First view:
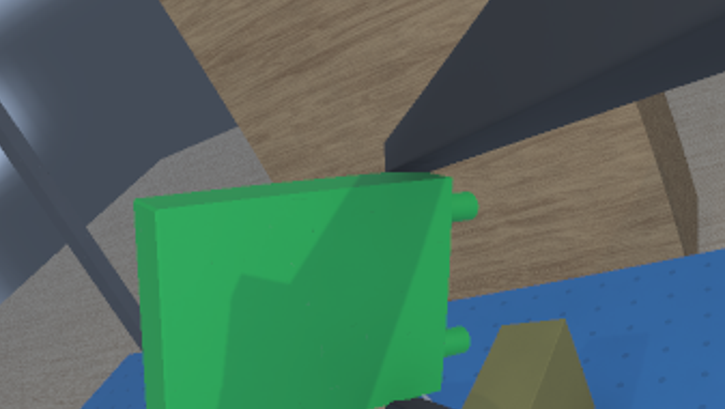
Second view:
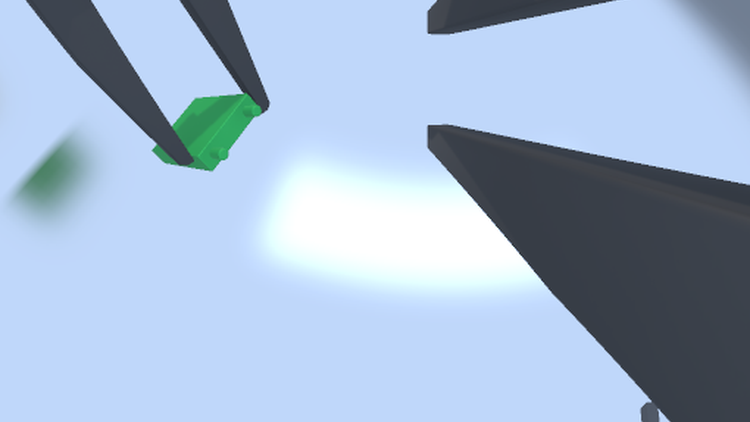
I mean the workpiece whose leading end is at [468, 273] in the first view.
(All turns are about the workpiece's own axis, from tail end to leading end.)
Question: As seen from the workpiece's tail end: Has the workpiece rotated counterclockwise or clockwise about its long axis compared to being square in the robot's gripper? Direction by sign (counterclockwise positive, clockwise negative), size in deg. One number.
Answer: -15

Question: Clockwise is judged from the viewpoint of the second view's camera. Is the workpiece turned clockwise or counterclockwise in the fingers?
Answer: counterclockwise
